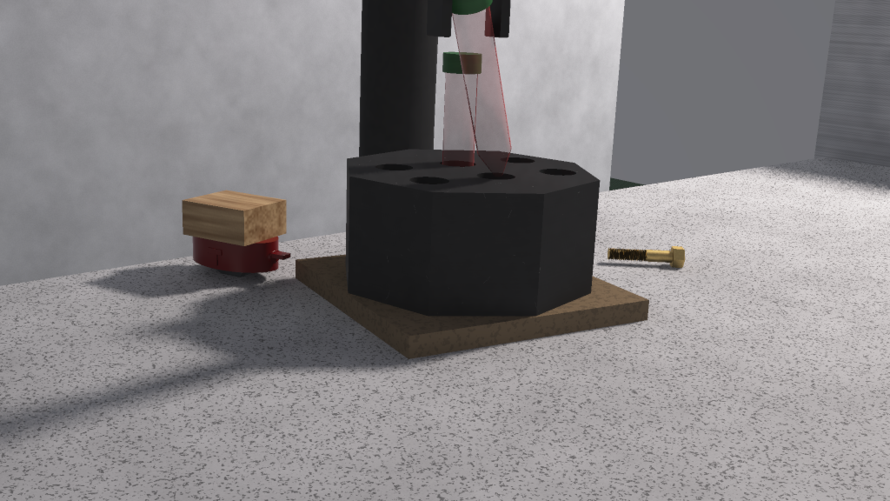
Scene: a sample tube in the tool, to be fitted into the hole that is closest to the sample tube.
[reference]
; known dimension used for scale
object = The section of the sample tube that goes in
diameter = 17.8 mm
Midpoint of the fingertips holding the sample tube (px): (468, 36)
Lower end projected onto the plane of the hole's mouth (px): (498, 176)
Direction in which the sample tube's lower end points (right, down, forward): [0.17, 0.74, 0.65]
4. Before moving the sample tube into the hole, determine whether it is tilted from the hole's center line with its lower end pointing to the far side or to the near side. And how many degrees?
Far side, 27°
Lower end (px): (498, 174)
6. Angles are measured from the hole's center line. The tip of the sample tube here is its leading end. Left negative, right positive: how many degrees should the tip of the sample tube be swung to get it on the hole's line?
-10°
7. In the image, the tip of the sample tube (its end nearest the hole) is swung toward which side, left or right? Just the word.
right
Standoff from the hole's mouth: 1 mm
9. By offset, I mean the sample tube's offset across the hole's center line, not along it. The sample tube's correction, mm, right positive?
-1 mm
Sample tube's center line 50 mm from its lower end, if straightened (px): (503, 78)
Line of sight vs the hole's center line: 80°
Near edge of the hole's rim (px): (495, 179)
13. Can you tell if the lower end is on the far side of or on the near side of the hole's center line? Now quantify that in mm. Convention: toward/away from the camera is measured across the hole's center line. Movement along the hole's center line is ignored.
Hard to tell from this view: somewhere between 5 mm to the near side and 8 mm to the far side. A closer look or another angle would help.
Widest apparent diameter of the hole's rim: 38 px
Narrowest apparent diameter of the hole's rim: 7 px
